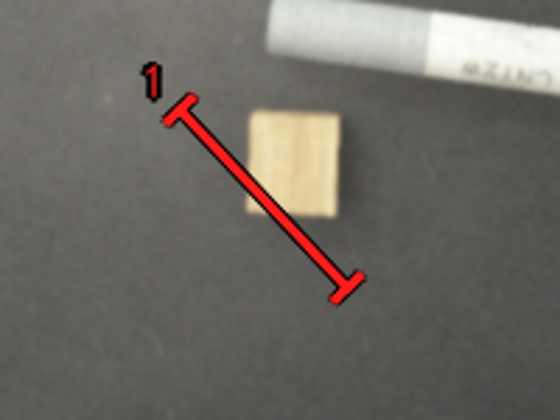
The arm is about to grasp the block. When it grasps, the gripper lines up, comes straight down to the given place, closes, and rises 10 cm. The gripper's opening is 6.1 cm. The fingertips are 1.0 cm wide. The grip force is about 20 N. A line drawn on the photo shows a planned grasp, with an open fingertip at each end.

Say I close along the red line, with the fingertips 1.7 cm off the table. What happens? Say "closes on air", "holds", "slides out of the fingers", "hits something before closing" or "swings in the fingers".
closes on air
